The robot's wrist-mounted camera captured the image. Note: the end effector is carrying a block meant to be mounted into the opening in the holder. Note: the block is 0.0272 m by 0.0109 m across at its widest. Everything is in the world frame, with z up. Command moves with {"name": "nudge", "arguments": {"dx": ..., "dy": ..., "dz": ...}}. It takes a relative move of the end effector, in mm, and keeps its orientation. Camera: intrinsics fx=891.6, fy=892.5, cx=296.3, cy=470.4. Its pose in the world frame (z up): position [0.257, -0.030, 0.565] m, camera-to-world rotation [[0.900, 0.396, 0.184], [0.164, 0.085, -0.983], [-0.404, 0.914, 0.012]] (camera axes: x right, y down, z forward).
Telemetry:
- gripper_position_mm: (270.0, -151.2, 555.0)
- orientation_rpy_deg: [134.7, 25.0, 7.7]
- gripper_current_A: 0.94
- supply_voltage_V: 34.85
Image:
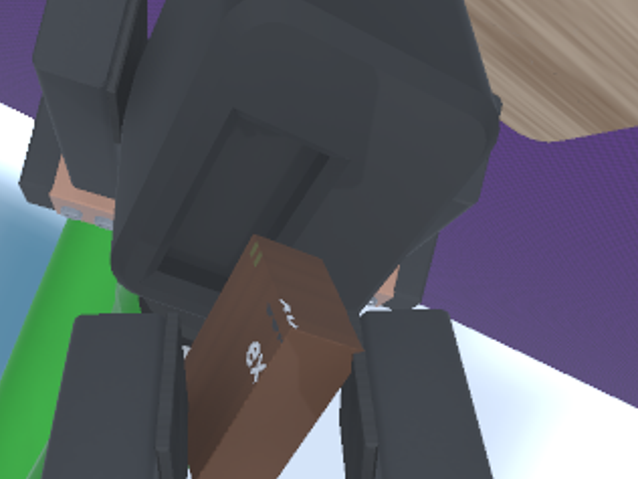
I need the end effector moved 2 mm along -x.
{"name": "nudge", "arguments": {"dx": -2.0, "dy": 0.0, "dz": 0.0}}
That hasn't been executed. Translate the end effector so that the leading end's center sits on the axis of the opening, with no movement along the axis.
{"name": "nudge", "arguments": {"dx": -1.8, "dy": 3.6, "dz": -2.5}}
